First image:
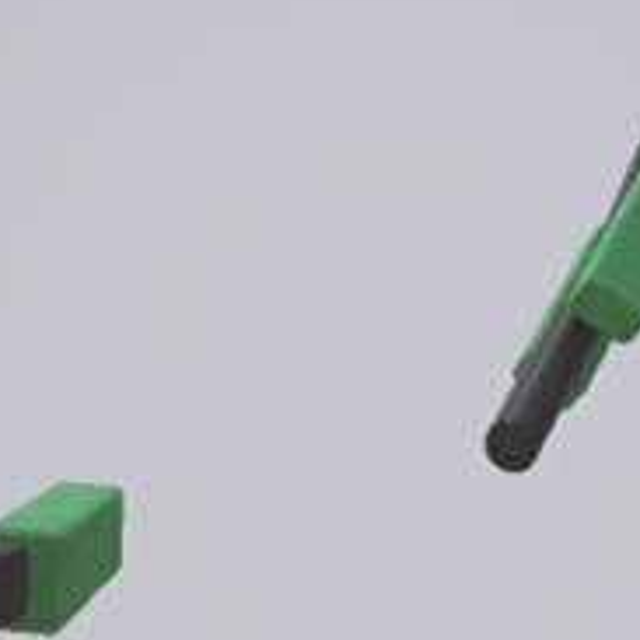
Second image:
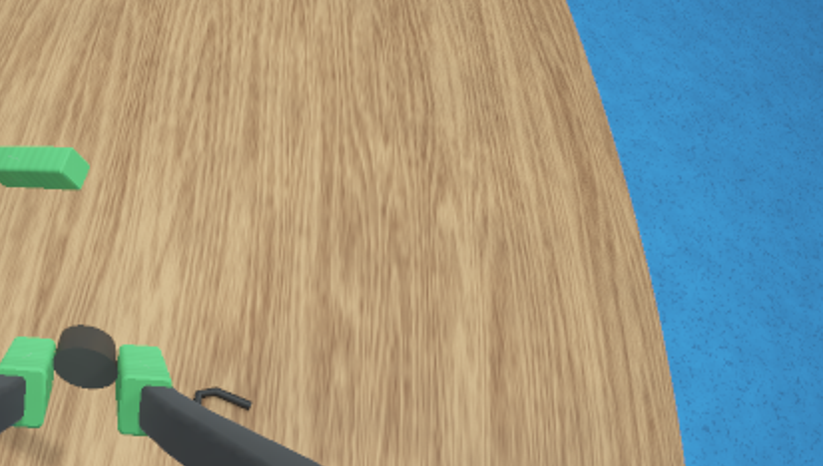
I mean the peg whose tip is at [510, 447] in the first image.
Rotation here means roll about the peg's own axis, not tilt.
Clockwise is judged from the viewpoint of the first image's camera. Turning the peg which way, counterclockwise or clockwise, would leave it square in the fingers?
clockwise

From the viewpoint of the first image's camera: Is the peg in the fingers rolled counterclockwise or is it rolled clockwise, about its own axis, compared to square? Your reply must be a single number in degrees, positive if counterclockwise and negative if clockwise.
9.9
